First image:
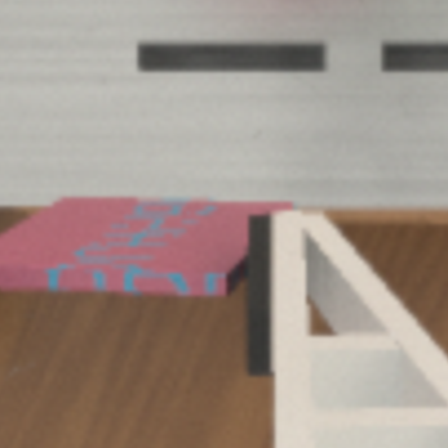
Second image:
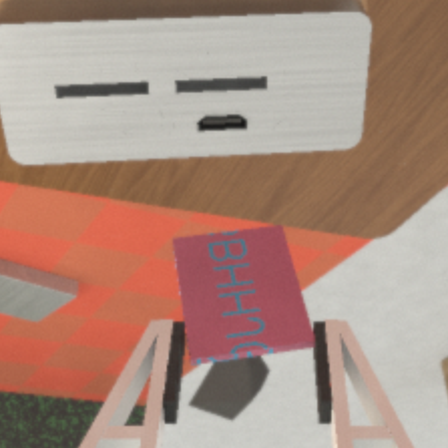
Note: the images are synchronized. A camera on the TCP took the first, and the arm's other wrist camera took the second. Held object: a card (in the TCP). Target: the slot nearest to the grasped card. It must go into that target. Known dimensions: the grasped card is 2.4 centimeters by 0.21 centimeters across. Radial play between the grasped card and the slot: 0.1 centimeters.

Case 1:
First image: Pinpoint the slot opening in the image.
(232, 57)

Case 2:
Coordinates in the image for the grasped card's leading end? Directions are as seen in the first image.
(178, 209)

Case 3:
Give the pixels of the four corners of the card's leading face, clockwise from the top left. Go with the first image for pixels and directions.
(65, 195), (294, 202), (294, 223), (65, 215)

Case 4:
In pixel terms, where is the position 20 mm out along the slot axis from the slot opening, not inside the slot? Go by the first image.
(214, 88)

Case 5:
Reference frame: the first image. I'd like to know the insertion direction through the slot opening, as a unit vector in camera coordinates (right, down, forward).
[0.07, -0.27, 0.96]

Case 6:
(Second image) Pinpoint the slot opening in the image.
(221, 84)

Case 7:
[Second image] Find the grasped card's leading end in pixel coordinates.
(227, 234)

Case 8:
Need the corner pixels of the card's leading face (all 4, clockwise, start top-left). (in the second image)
(172, 237), (281, 224), (281, 230), (172, 244)

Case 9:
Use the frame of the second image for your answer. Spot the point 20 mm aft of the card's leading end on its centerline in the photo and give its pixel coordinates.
(243, 304)

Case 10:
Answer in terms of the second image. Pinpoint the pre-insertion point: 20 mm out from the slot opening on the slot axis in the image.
(225, 122)

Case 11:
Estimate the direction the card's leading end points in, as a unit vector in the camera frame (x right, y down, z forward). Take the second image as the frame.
[-0.18, -0.65, 0.74]

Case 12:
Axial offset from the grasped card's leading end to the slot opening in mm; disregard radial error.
68 mm

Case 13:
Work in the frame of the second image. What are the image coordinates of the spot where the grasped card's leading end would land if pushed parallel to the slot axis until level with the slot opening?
(213, 78)

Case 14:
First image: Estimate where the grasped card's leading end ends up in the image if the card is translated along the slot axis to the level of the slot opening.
(247, 73)

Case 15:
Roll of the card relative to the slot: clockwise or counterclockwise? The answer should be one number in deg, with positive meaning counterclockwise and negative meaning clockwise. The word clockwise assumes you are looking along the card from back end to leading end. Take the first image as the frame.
0

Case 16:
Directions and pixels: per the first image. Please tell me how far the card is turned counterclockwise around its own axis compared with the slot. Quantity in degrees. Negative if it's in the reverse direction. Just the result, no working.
0

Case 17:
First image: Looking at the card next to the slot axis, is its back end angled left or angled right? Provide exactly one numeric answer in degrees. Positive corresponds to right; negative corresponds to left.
-6

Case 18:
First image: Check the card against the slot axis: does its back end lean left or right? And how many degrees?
6° left

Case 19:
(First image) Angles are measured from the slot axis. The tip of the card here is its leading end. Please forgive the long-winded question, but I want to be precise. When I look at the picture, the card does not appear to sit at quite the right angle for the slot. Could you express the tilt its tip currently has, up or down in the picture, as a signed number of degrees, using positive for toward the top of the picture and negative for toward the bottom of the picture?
-5°

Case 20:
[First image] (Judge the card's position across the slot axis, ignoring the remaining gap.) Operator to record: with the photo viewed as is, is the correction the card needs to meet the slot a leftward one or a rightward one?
Leftward

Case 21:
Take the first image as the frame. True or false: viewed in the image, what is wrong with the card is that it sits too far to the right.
True

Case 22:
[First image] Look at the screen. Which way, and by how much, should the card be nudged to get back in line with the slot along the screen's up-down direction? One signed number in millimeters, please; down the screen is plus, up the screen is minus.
-2 mm

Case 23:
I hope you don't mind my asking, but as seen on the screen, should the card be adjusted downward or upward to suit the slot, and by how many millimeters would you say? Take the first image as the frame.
Upward, 2 mm

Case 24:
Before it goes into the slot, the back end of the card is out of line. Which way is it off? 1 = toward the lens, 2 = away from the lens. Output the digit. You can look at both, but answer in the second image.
2

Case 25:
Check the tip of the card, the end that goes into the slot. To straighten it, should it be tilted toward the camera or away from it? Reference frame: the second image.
Away from it
